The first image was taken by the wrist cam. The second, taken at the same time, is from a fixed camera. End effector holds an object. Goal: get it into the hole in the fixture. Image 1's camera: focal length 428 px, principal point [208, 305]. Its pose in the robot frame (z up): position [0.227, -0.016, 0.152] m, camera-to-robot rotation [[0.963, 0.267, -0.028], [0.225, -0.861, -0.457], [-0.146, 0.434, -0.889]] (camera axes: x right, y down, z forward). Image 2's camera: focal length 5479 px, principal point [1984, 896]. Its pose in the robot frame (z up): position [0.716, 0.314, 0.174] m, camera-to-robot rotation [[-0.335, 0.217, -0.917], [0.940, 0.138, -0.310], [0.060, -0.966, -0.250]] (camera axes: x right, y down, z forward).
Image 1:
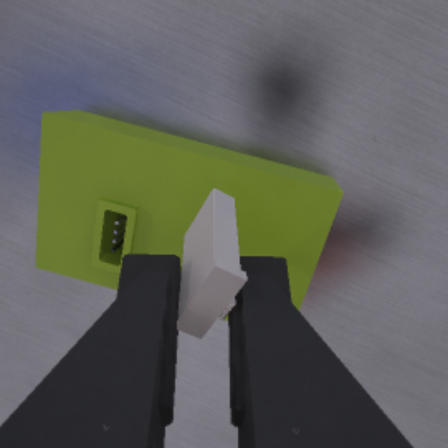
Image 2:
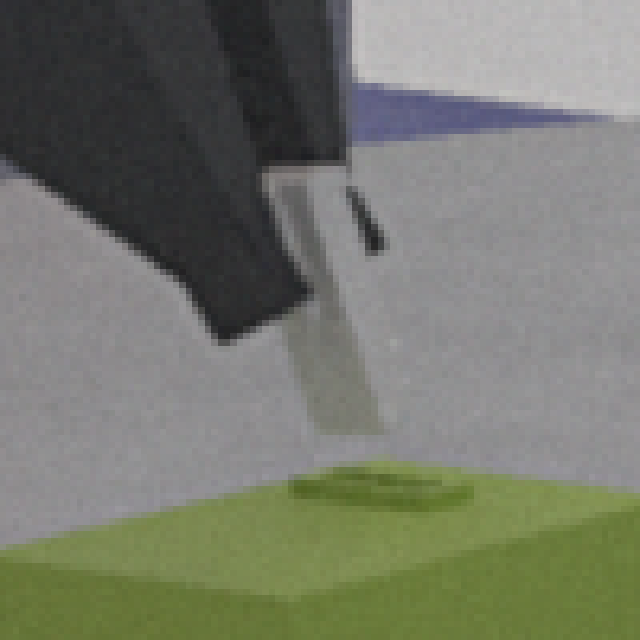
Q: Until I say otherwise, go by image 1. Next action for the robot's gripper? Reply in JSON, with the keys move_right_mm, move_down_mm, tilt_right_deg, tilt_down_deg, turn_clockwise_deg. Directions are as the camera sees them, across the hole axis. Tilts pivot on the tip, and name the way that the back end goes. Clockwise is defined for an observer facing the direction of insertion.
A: {"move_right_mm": -25.8, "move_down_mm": 9.1, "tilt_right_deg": -8, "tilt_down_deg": -15, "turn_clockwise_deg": -17}
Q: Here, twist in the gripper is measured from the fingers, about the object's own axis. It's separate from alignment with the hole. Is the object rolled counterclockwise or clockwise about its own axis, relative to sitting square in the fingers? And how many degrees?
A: 28 degrees clockwise
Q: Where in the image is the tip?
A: [208, 217]
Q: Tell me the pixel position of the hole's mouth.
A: [112, 238]
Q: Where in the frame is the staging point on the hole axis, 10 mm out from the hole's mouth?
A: [97, 251]
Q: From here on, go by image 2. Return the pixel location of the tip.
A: [367, 424]
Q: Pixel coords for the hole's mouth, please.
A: [381, 479]
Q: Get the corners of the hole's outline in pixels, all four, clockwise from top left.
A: [314, 476], [345, 468], [448, 482], [418, 490]
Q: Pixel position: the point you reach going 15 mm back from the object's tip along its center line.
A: [323, 292]
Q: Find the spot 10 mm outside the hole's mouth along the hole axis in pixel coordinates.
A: [380, 392]
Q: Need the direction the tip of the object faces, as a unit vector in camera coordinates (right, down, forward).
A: [0.21, 0.91, 0.35]
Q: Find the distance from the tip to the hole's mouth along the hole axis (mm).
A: 11
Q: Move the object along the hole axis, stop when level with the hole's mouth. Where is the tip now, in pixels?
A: [368, 526]
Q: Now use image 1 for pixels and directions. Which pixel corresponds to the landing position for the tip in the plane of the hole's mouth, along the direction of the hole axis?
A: [215, 205]
